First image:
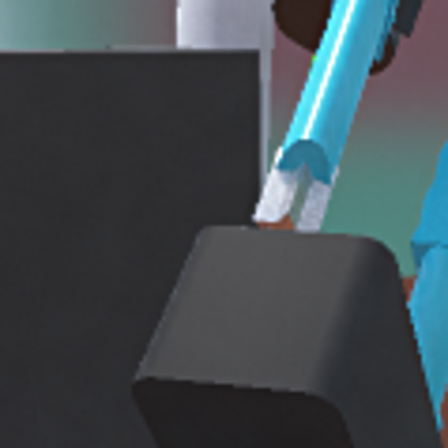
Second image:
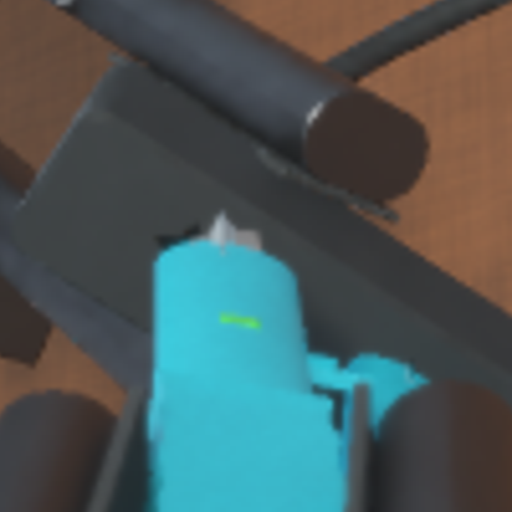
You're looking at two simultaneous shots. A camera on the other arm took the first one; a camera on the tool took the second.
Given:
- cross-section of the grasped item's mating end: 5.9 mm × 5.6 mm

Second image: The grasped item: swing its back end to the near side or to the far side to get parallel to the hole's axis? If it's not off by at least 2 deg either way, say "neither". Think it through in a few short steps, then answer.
Tip at (225, 245)
30 mm back along its center line: (234, 385)
If it were straight, that would be at (183, 394)
The difference has a component of 21.3 px to the near side
At about 12.65 px/mm, that's 21.3 / 12.65 = 1.7 mm
Its back end leans asin(1.7 / 30) = 3° that way, so its tip points to the far side
Answer: Far side
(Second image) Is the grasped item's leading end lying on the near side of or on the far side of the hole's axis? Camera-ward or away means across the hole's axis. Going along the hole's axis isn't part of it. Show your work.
The second image: tip at (225, 245), hole at (187, 257)
The first image: tip at (283, 236), hole at (323, 349)
Let g be the gap along the axis, d the offset away from the second image's camera, and s the offset to the right in the second image
s ≈ 2.8 mm
In the second image it looks -1.9 mm out along the axis: 0.38 g + 0.93 d - 0.02 s = -1.9
In the first image it looks 8.4 mm out along the axis: 0.81 g + 0.08 d - 0.58 s = 8.4
Solving: g = 13.1 mm, d = -7.3 mm
Answer: Near side
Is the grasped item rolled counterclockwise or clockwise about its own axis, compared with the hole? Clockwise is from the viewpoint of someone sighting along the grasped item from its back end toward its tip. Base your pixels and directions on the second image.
Counterclockwise
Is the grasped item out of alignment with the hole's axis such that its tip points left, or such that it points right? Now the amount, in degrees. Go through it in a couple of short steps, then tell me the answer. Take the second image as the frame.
Tip at (225, 245)
30 mm back along its center line: (234, 385)
If it were straight, that would be at (183, 394)
The difference has a component of 46.6 px right
At about 14.06 px/mm, that's 46.6 / 14.06 = 3.3 mm
Its back end leans asin(3.3 / 30) = 6° that way, so its tip points left
Answer: Left, 6 deg
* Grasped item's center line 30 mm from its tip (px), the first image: (349, 44)
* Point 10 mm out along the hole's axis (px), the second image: (174, 298)
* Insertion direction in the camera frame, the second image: [0.02, -0.40, 0.91]
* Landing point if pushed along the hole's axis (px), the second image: (239, 194)
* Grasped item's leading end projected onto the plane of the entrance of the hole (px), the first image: (238, 346)
